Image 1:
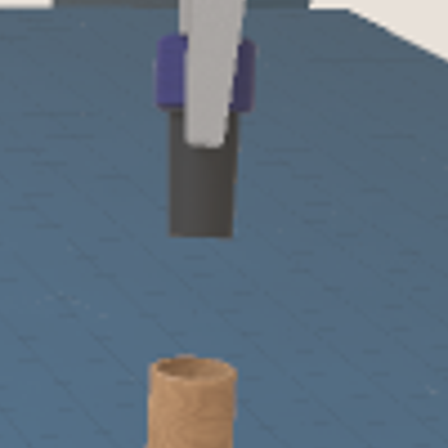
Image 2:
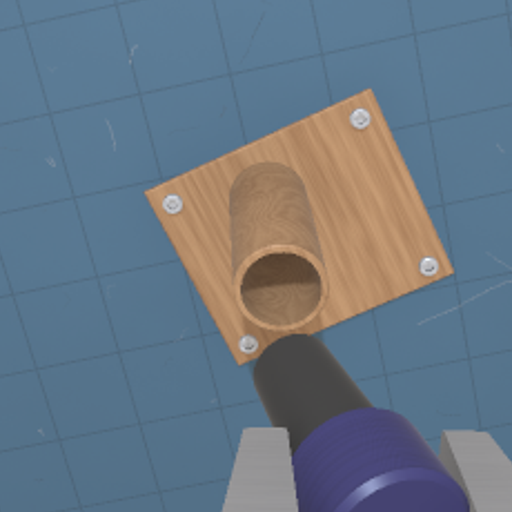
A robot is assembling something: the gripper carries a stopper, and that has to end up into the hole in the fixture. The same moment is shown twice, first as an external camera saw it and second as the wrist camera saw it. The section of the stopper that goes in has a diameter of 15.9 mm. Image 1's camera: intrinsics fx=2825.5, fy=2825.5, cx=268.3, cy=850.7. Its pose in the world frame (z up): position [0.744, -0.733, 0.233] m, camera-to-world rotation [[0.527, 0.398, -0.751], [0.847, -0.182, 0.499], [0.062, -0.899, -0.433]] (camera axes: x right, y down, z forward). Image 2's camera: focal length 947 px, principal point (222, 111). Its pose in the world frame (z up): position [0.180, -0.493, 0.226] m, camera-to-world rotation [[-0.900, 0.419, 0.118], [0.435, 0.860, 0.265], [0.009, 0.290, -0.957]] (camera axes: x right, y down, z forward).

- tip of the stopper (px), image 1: (200, 237)
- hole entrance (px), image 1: (193, 368)
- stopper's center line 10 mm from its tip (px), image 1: (201, 191)
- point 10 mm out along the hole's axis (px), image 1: (195, 325)
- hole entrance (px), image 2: (281, 289)
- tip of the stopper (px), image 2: (292, 370)
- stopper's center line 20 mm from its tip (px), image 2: (335, 440)
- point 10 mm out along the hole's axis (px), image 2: (284, 313)
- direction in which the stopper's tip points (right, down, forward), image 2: [-0.26, -0.28, 0.92]
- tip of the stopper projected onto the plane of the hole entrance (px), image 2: (280, 289)
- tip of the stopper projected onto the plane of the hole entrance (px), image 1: (193, 368)

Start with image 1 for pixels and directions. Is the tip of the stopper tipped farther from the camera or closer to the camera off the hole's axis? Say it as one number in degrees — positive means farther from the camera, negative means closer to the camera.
-14

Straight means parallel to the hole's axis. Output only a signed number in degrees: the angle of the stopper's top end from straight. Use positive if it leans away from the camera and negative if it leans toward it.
14

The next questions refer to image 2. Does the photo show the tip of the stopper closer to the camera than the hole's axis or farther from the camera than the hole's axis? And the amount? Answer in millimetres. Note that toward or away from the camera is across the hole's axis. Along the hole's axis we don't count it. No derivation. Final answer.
0 mm

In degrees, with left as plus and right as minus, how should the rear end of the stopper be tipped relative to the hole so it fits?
+14°

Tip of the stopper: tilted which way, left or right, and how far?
14° to the left

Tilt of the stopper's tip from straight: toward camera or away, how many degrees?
Toward, 2°
